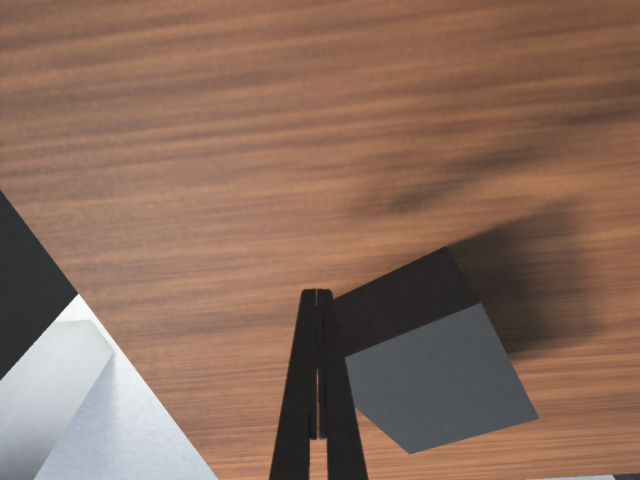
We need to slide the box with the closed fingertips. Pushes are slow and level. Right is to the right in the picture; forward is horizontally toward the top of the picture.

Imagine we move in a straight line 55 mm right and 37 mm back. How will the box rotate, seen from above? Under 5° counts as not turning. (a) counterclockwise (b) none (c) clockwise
c

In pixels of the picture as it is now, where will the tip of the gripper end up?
(456, 359)

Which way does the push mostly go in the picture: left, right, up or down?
right

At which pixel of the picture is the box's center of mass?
(425, 363)

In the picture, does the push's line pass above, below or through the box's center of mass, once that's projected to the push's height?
Above it

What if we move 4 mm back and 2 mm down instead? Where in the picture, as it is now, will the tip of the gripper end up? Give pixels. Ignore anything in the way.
(316, 297)

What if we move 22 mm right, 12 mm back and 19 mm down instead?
(372, 281)

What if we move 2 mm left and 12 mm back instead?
(311, 318)

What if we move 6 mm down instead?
(316, 281)

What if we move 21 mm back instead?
(317, 335)

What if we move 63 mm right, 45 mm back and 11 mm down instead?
(459, 348)
